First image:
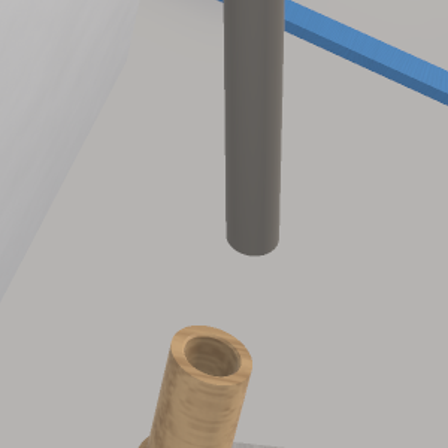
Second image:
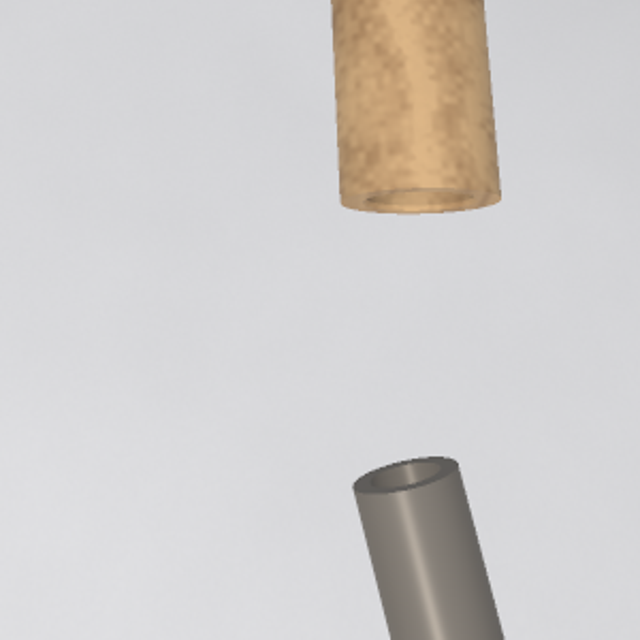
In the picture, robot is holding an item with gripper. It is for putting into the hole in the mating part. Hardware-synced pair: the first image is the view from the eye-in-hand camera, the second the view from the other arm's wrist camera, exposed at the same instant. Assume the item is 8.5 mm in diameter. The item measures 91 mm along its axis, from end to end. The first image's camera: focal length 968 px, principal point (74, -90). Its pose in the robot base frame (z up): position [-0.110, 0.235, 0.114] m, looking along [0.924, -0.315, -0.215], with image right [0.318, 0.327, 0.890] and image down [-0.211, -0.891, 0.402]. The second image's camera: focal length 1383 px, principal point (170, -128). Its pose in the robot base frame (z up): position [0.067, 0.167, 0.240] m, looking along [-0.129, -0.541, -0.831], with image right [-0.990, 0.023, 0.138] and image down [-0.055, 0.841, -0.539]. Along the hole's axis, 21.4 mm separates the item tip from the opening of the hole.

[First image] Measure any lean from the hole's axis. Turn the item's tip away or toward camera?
toward

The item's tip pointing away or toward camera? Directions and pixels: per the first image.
away

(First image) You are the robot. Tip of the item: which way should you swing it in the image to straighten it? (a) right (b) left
b

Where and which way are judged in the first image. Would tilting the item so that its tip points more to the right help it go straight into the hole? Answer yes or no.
no

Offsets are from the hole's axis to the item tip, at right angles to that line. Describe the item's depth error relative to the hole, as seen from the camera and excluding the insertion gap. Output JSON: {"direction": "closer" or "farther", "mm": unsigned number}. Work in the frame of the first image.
{"direction": "farther", "mm": 3.2}

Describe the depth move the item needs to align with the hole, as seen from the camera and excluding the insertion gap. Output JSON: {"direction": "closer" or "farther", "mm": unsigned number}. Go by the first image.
{"direction": "closer", "mm": 3.2}
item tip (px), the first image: (252, 235)
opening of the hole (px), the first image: (211, 354)
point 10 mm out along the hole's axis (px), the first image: (224, 303)
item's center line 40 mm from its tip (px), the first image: (253, 30)
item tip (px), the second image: (405, 474)
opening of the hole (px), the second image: (420, 201)
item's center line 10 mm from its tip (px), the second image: (439, 609)
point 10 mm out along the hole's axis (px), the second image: (428, 324)
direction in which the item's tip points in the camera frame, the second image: [-0.24, -0.95, 0.18]
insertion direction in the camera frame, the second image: [0.00, -0.92, 0.38]
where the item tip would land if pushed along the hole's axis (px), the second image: (388, 197)
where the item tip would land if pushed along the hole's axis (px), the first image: (225, 345)

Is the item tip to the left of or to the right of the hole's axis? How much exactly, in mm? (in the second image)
left, 2.6 mm

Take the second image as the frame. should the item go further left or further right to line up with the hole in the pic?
further right
